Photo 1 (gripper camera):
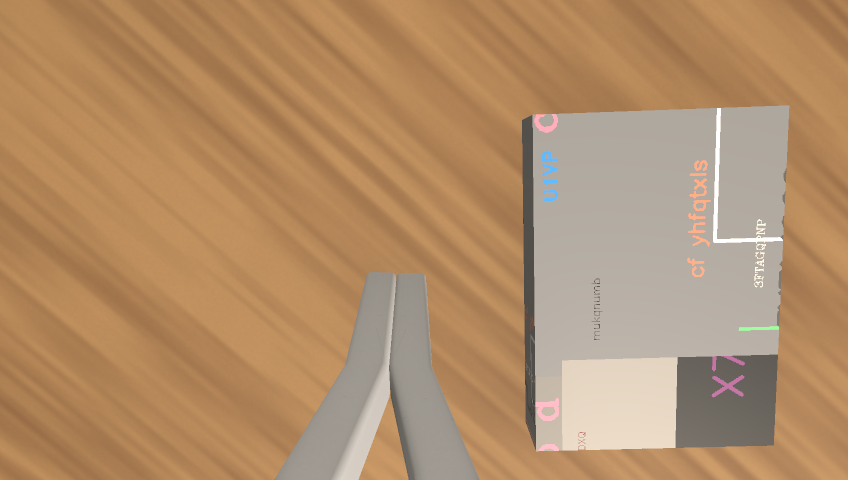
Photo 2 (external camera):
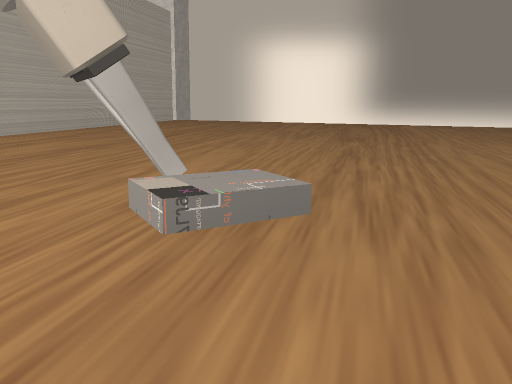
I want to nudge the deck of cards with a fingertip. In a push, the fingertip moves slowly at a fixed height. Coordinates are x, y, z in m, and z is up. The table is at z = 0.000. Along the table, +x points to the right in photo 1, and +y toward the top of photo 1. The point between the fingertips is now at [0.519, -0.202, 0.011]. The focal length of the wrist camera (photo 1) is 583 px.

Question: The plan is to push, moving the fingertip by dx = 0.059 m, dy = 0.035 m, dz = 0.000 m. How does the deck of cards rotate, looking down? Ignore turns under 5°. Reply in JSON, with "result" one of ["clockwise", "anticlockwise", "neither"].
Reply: {"result": "clockwise"}
